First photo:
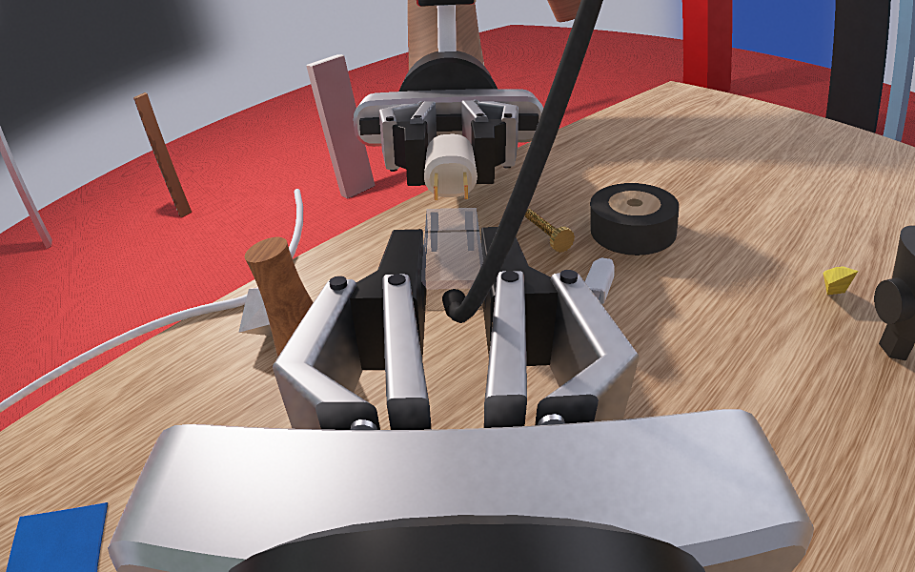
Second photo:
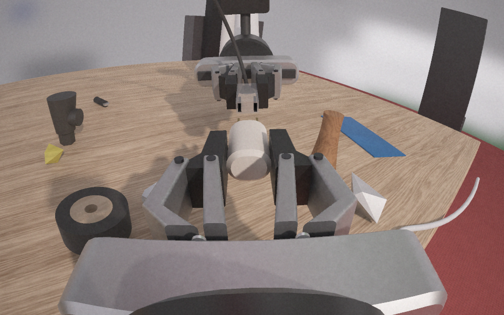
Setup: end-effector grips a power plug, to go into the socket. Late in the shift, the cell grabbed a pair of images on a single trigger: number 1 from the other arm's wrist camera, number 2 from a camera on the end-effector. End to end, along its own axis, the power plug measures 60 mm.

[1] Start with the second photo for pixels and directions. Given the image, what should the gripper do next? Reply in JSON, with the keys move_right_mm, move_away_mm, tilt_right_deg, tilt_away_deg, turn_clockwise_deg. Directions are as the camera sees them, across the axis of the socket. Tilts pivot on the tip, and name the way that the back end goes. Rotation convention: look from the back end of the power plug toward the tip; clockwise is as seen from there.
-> {"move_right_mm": 0.0, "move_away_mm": 0.0, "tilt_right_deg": 0, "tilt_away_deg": 0, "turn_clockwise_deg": 0}
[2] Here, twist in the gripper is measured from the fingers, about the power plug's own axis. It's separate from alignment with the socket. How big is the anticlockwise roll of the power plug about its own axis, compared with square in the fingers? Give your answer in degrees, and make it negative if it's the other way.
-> 0
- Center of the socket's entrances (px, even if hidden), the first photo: (451, 220)
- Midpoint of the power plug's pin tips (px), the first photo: (451, 193)
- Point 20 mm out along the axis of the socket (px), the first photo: (451, 200)
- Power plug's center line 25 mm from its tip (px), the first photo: (450, 173)
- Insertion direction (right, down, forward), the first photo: [0.02, 0.52, -0.85]
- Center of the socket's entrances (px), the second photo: (247, 107)
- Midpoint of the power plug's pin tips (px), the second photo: (247, 121)
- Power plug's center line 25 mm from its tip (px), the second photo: (248, 137)
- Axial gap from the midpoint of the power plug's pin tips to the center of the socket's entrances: 28 mm
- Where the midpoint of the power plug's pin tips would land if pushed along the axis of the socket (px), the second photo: (247, 107)
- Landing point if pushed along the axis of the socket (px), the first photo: (451, 220)
